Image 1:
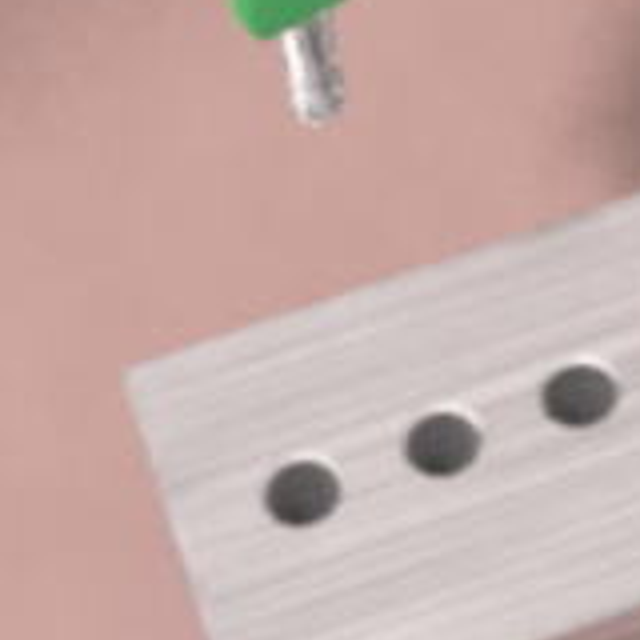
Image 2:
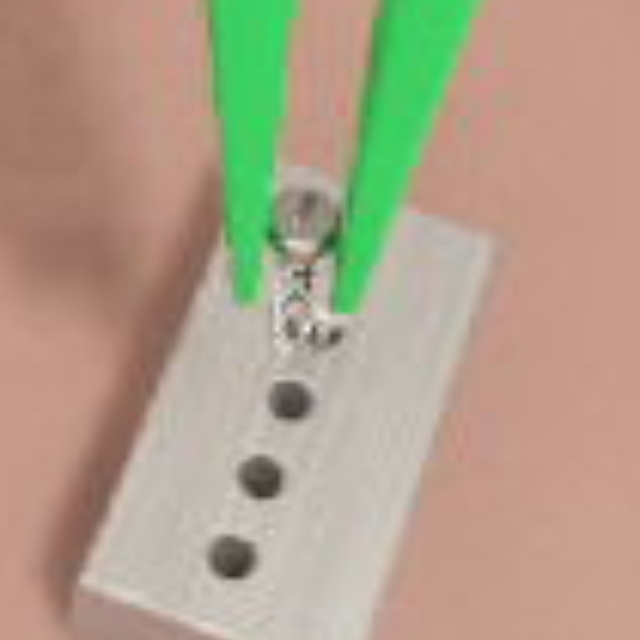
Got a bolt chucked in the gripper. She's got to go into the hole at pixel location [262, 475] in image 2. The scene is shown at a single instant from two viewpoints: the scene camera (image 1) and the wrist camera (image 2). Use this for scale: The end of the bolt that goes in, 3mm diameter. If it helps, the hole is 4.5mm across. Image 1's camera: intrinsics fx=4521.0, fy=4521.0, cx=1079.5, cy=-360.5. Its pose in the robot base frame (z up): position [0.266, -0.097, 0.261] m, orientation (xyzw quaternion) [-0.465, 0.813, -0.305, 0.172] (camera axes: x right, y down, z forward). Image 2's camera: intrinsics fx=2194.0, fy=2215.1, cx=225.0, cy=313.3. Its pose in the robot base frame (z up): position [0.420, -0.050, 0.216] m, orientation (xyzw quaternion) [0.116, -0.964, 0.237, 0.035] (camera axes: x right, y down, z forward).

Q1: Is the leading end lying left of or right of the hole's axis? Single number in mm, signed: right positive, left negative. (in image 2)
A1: -2.0
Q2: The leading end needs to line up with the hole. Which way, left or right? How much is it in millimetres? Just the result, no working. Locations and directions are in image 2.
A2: Right, 2.0 mm
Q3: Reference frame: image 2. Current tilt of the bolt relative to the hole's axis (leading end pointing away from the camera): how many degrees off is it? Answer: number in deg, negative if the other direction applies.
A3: -3
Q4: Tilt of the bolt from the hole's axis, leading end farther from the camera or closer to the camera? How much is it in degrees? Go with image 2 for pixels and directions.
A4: Closer, 3 degrees
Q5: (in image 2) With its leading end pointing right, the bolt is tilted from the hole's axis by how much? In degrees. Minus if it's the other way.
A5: 5
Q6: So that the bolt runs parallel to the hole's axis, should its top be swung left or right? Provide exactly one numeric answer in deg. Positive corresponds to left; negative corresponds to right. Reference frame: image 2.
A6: -5
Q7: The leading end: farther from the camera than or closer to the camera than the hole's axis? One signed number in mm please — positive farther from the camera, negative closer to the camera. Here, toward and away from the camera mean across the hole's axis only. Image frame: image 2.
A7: -2.8
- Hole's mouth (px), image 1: (442, 440)
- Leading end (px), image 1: (320, 105)
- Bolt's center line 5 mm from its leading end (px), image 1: (310, 45)
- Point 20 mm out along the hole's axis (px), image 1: (407, 260)
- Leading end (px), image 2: (286, 336)
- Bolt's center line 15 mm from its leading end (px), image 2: (300, 238)
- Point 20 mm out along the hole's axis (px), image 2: (292, 389)
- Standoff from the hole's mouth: 34.6 mm
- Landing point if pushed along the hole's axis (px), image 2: (234, 493)
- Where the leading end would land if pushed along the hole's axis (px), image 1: (389, 430)
